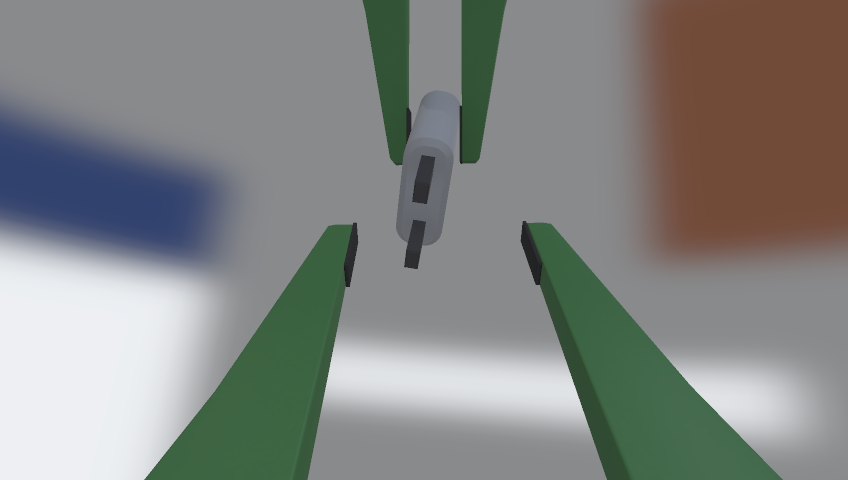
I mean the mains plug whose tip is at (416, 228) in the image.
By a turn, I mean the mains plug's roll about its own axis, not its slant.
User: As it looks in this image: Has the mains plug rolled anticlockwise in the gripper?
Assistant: no
